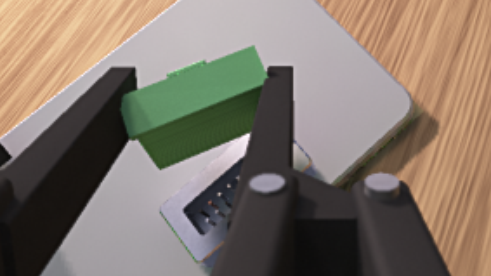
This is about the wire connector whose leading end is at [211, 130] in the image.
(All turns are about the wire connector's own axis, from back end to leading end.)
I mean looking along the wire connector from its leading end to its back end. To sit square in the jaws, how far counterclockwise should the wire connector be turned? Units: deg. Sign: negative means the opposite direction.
23.8
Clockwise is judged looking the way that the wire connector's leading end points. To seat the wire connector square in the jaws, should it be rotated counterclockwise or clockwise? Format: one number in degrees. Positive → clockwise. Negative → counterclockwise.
23.8
